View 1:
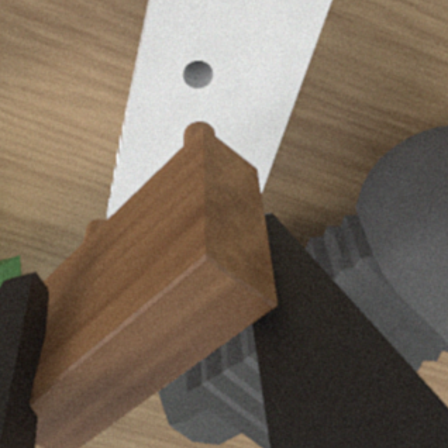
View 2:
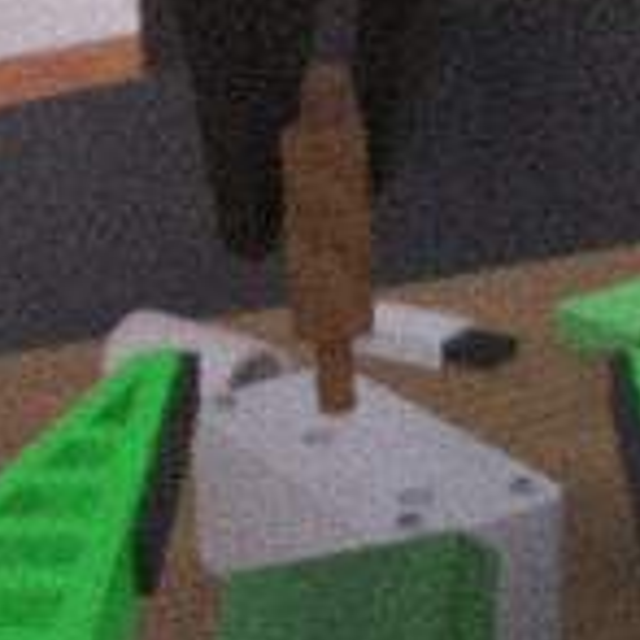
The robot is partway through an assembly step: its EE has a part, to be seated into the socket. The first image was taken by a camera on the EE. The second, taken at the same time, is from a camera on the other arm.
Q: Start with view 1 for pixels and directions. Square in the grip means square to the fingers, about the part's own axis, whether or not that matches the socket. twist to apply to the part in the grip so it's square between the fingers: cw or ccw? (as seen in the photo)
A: cw

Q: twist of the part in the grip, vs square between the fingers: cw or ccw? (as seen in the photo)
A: ccw

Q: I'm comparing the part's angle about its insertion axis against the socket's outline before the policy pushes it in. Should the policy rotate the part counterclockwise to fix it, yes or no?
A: Yes.

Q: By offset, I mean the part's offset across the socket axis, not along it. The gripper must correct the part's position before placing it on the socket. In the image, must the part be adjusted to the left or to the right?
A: To the right

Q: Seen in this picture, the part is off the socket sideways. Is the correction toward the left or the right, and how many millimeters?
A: Toward the right, 6 mm

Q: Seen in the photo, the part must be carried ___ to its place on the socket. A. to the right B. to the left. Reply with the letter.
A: A
